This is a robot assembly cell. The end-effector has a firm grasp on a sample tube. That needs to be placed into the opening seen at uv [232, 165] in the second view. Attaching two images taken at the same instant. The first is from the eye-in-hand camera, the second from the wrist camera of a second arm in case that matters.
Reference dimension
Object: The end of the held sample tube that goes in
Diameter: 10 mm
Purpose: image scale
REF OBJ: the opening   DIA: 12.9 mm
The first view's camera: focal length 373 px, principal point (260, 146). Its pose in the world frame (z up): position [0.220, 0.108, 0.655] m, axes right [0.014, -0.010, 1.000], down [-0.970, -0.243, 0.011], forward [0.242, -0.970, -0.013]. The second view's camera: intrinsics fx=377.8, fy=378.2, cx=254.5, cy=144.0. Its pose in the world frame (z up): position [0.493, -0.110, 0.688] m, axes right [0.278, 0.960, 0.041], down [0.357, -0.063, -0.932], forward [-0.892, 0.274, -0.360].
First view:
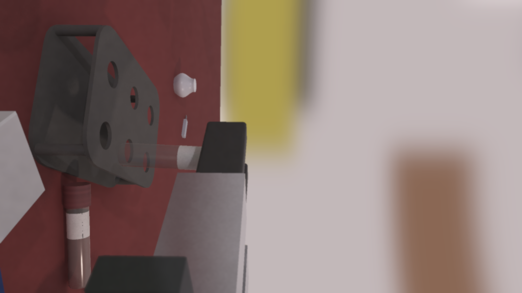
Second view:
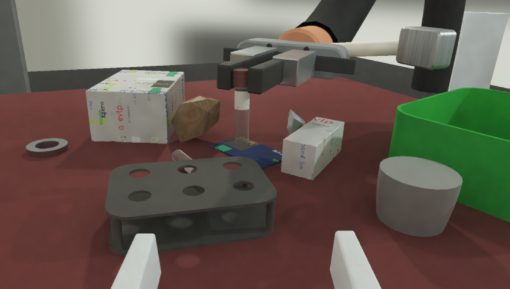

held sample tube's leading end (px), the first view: (122, 154)
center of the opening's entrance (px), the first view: (105, 135)
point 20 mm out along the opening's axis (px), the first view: (149, 136)
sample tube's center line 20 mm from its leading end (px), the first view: (168, 156)
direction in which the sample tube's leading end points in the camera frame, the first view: [-1.00, -0.05, 0.01]
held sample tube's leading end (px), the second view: (241, 142)
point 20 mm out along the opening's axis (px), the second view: (233, 137)
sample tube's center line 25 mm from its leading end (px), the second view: (241, 107)
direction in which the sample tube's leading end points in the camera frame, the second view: [-0.02, 0.94, 0.33]
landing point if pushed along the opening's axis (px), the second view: (241, 158)
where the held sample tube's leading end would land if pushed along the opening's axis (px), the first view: (94, 154)
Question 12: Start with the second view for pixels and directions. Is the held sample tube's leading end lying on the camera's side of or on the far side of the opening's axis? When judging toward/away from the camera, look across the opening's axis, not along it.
far side
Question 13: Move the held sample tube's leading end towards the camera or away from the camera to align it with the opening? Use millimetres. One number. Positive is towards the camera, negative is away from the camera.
12.5
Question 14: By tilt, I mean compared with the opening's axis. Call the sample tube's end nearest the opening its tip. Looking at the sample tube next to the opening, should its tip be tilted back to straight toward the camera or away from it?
Its tip should be tilted back away from the camera.
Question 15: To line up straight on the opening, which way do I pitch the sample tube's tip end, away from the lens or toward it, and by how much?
Away from the lens, 1.9°
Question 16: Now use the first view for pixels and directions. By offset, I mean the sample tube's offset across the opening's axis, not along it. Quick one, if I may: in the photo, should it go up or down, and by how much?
Up, 8.2 mm
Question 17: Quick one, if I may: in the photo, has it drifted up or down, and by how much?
Down, 8.2 mm
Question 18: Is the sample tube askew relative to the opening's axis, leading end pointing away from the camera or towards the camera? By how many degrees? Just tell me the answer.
0.2° towards
